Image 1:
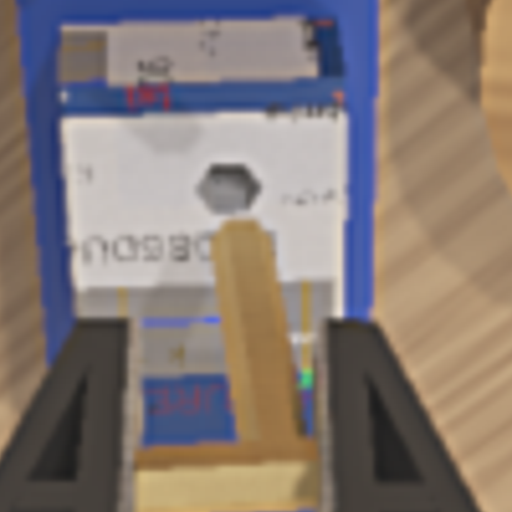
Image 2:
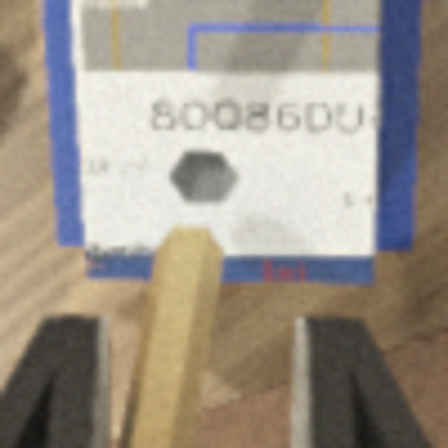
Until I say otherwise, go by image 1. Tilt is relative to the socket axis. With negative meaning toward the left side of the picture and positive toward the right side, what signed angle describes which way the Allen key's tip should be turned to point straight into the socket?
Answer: +3°
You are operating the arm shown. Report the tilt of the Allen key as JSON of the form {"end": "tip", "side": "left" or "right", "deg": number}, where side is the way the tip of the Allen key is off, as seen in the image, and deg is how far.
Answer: {"end": "tip", "side": "left", "deg": 3}
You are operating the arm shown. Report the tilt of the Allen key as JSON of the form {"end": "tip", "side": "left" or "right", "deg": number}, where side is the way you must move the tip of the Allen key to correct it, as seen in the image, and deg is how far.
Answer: {"end": "tip", "side": "right", "deg": 3}
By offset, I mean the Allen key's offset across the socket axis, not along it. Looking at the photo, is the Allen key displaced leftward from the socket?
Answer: No
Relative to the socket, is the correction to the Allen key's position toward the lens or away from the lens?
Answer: Away from the lens
